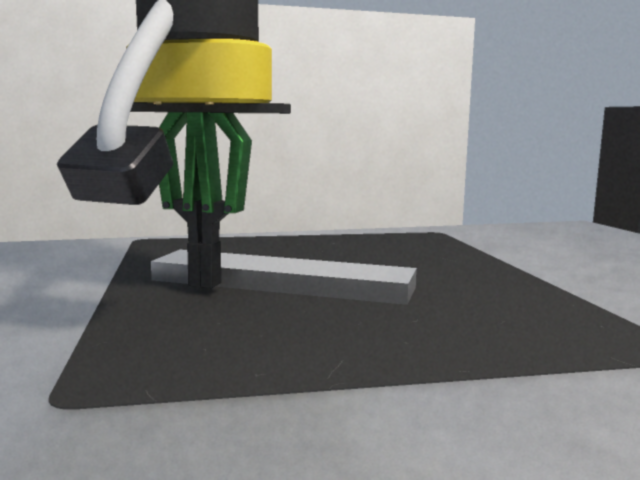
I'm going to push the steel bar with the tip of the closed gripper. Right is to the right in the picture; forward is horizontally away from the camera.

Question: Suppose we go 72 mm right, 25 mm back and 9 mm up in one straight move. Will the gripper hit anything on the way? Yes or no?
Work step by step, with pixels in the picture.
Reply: Path of the gripper's tip: (205, 284) to (314, 283)
Height above the table: 6 mm to 14 mm
Nothing is in the way.
Answer: No
